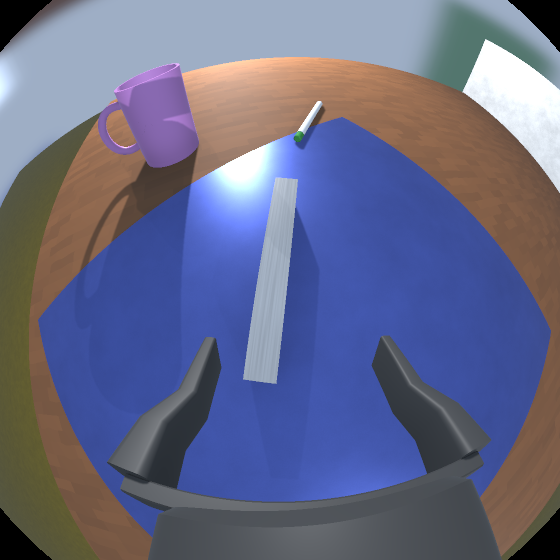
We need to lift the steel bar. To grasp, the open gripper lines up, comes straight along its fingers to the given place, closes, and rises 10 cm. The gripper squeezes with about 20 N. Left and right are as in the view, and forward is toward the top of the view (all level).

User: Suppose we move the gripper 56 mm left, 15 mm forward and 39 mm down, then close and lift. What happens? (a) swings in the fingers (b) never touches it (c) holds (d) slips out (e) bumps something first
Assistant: e

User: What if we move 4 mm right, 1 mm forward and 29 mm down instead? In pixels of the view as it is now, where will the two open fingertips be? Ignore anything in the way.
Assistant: (238, 356) and (362, 354)

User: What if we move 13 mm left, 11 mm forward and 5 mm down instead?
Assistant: (196, 331) and (344, 333)

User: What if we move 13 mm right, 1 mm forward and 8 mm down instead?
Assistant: (250, 354) and (392, 349)

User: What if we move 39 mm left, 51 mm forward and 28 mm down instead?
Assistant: (180, 275) and (289, 275)

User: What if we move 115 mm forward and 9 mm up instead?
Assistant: (237, 160) and (348, 164)

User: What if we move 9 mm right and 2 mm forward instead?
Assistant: (238, 350) and (391, 346)
